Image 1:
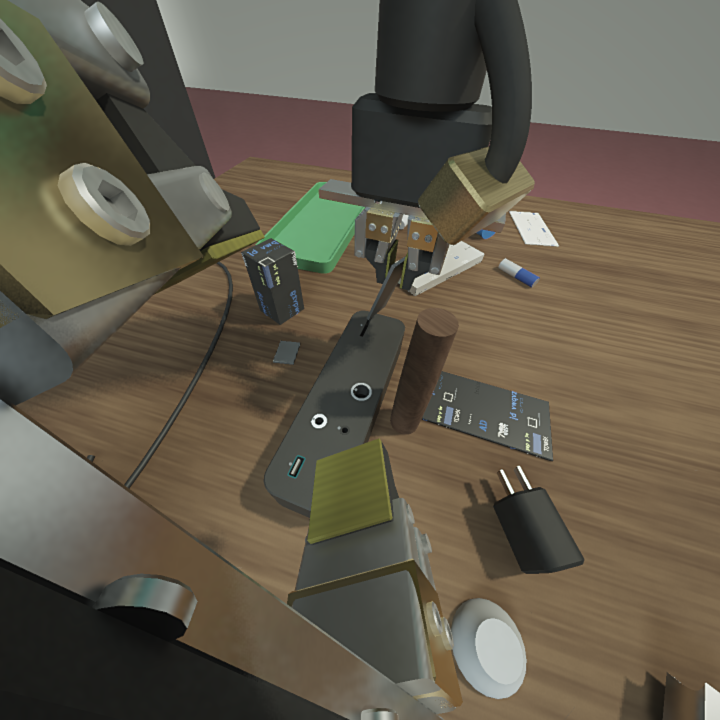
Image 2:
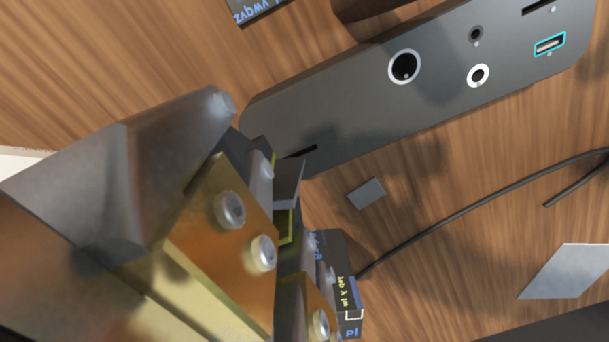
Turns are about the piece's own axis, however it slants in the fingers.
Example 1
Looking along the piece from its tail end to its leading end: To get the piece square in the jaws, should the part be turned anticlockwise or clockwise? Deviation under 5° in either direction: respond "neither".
Anticlockwise
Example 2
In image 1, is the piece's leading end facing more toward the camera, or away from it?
Away
